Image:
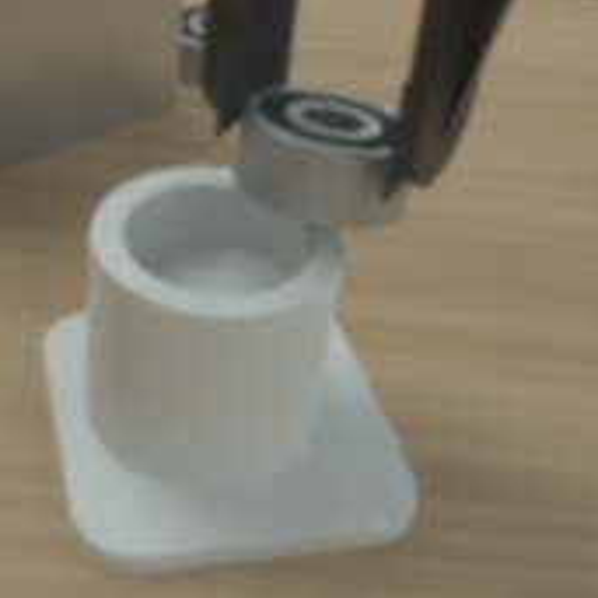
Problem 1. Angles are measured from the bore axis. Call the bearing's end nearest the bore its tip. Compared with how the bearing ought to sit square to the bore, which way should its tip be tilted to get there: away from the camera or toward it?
Away from the camera
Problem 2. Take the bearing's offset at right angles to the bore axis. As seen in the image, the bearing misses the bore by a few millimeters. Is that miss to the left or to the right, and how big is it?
To the right, 15 mm
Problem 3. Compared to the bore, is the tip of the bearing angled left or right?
Left.
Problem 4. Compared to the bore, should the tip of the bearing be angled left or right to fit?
Right.
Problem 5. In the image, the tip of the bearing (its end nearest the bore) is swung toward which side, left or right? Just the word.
left
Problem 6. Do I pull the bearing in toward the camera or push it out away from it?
Pull it in toward the camera, 13 mm.
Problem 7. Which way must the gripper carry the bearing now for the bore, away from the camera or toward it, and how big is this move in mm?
Toward the camera, 13 mm.
